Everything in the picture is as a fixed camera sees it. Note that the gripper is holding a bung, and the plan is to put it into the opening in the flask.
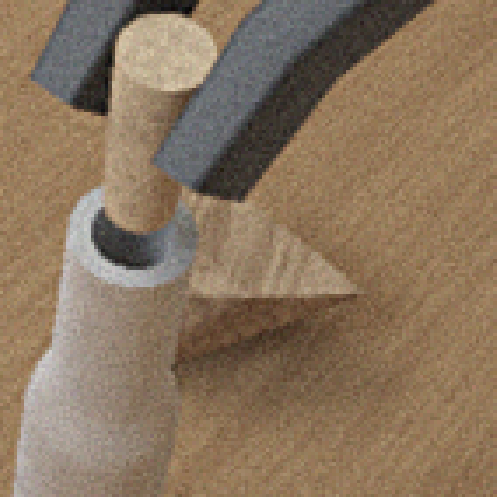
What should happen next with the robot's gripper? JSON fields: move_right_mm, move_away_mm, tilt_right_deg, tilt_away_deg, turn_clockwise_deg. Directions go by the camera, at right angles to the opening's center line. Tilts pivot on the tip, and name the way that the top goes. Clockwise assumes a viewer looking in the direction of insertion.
{"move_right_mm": -0.1, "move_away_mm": -0.1, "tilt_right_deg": 0, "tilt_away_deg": 0, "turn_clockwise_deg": 0}
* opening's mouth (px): (134, 233)
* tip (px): (140, 202)
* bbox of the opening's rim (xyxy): [90, 197, 177, 269]
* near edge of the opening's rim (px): (127, 268)
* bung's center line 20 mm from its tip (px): (156, 112)
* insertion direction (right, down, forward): [-0.10, 0.60, 0.79]
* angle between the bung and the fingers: 49 deg
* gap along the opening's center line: 7.3 mm
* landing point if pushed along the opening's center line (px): (134, 233)
